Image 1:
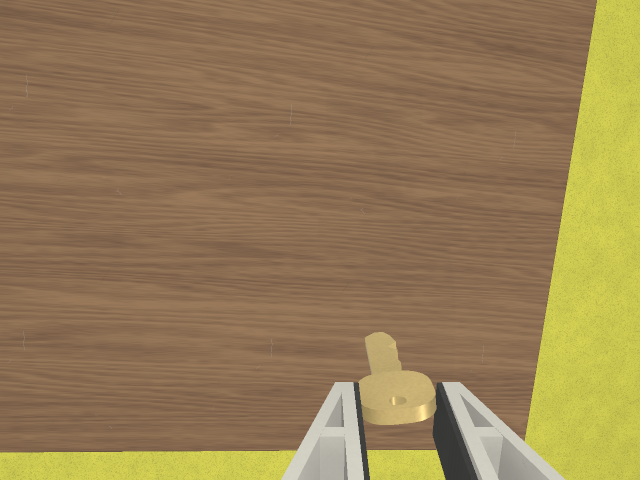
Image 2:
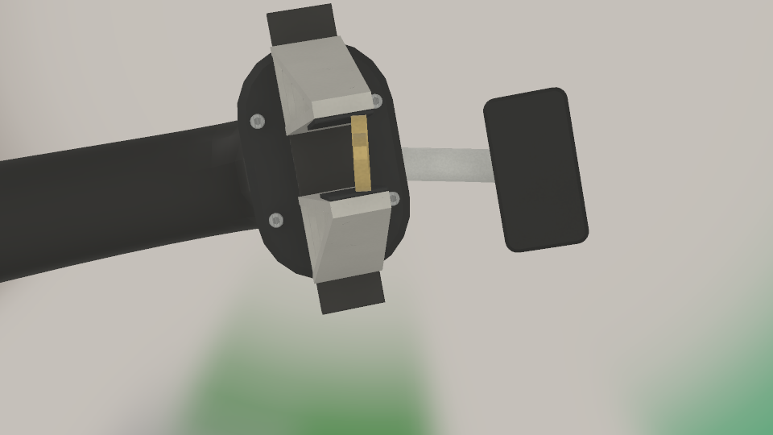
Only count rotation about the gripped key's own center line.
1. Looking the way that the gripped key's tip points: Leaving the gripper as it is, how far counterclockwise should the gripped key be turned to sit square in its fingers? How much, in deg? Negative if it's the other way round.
-7
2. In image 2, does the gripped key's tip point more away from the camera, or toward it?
toward
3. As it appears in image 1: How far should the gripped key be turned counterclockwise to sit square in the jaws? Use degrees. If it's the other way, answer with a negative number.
-7
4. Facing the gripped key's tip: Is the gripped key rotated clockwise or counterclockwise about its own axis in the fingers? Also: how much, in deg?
7 degrees clockwise
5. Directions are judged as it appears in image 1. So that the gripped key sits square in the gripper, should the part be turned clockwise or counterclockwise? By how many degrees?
7 degrees clockwise
